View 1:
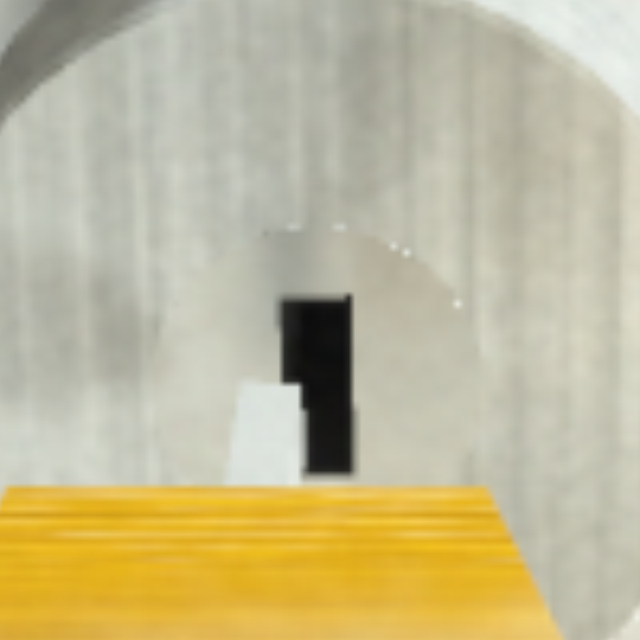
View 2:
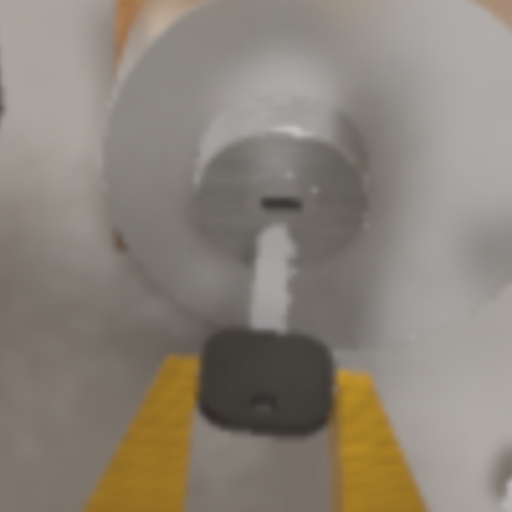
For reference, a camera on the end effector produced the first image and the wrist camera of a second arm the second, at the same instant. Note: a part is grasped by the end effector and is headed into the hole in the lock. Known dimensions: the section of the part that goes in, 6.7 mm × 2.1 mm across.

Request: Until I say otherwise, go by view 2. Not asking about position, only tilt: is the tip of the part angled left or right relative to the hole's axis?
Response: Right

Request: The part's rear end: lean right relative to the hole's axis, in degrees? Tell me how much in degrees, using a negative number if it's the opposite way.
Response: -2

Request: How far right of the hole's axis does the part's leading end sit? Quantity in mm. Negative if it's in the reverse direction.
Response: 0

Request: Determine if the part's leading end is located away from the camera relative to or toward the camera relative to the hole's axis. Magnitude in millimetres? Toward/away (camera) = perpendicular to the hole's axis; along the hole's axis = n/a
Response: Away, 1 mm

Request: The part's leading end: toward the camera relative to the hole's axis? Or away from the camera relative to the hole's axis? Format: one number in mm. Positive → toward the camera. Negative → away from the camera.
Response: -1

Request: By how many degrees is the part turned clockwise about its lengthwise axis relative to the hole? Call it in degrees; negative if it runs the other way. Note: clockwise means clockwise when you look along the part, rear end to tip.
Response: +2

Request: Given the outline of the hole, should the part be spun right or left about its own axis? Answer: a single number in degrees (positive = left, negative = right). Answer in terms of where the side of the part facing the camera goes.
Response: +2
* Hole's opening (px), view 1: (317, 387)
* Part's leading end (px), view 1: (273, 442)
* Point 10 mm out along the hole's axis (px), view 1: (308, 488)
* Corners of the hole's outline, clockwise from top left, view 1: (279, 296), (351, 295), (355, 476), (284, 477)
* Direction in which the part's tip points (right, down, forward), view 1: [0.04, -0.44, 0.90]
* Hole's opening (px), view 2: (281, 204)
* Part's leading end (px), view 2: (279, 230)
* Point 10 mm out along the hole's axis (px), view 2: (280, 237)
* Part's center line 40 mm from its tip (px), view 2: (265, 387)
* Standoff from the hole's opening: 6 mm
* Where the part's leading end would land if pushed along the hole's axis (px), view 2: (280, 210)
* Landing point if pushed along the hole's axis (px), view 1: (280, 384)
